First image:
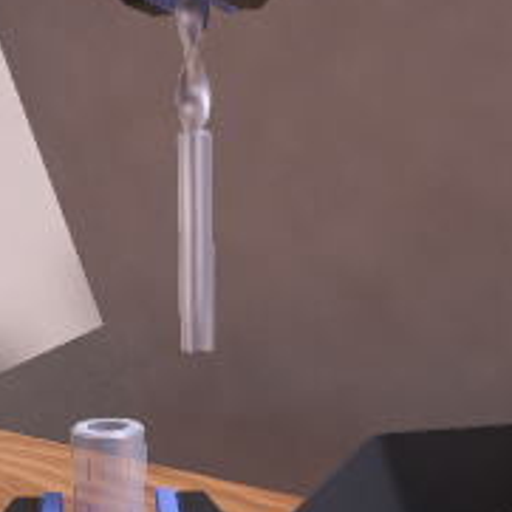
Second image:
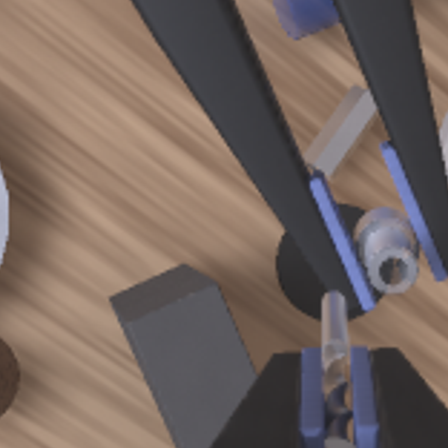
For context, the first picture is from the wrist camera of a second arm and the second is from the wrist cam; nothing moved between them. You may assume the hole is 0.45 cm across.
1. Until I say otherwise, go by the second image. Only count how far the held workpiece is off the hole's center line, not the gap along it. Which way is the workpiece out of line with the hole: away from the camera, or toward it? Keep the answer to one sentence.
It is out of line away from the camera.

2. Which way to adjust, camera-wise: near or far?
Near.

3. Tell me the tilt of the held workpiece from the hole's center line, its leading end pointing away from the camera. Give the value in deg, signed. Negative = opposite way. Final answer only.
0

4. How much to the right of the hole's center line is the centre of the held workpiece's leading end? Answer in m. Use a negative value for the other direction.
-0.0097

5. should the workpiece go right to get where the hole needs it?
yes

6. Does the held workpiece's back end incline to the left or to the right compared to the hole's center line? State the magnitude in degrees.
0°
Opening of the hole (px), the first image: x=107, y=425
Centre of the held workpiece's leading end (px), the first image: x=197, y=351
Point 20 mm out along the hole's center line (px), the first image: x=102, y=240
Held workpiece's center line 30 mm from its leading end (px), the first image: x=193, y=60
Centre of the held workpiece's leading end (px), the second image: x=333, y=302
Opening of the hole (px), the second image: x=393, y=271
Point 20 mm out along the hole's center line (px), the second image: x=403, y=308
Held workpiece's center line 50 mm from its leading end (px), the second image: x=339, y=442
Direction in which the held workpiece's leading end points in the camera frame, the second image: [-0.01, -0.19, 0.98]
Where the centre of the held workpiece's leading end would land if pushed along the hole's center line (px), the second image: x=333, y=287
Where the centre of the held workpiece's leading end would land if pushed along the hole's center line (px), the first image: x=198, y=426
